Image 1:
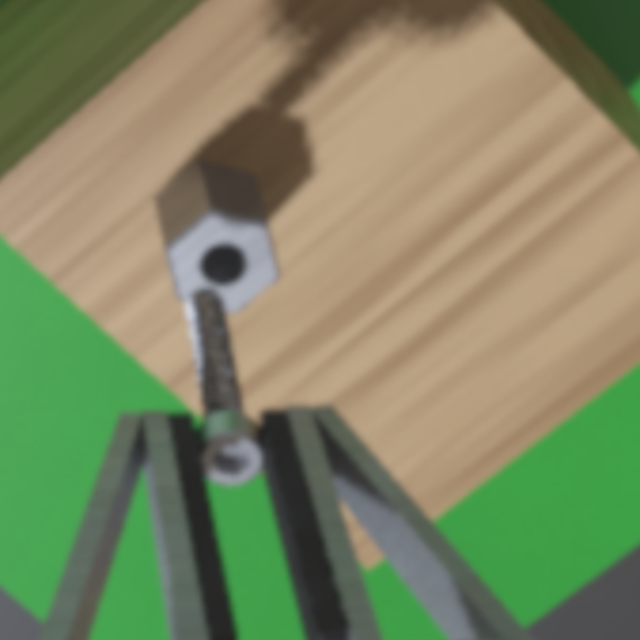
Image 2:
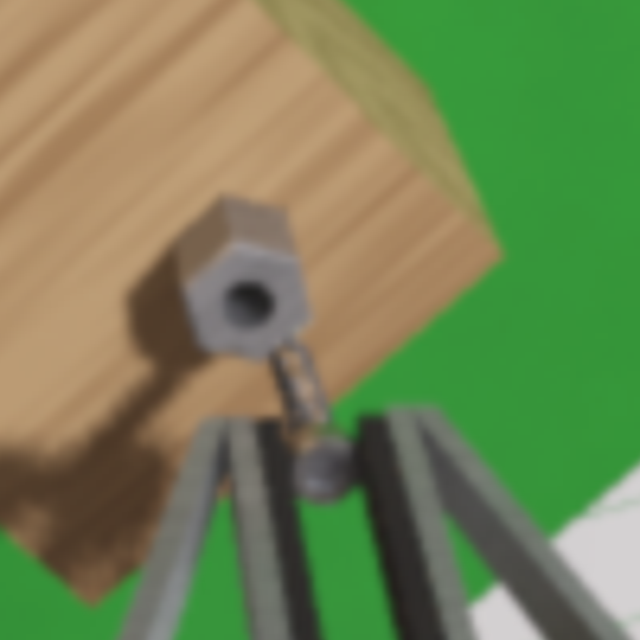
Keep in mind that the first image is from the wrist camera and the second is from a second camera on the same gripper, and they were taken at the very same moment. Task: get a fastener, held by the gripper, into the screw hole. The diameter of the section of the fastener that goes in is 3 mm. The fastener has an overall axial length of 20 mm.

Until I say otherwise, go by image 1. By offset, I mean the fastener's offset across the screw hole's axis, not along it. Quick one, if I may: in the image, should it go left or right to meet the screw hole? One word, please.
right
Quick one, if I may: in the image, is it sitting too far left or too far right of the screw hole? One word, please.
left
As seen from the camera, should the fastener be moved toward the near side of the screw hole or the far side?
far
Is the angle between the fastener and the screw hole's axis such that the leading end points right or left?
right
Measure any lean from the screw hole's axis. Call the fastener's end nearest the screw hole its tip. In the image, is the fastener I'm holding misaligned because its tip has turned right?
Yes
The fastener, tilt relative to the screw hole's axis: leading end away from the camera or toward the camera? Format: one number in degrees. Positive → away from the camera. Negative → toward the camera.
-4
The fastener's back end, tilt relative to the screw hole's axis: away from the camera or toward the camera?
away
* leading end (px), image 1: (205, 302)
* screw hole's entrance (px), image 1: (223, 264)
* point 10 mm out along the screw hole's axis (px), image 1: (238, 325)
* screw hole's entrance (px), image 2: (248, 305)
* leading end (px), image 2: (289, 358)
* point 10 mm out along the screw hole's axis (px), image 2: (260, 365)
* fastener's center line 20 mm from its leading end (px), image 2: (325, 473)
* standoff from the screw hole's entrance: 7.6 mm
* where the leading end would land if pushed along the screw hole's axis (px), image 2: (279, 313)
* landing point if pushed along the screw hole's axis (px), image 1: (195, 257)
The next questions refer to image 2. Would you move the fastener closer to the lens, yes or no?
Yes
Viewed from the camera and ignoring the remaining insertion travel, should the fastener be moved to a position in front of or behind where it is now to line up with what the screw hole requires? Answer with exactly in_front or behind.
in_front
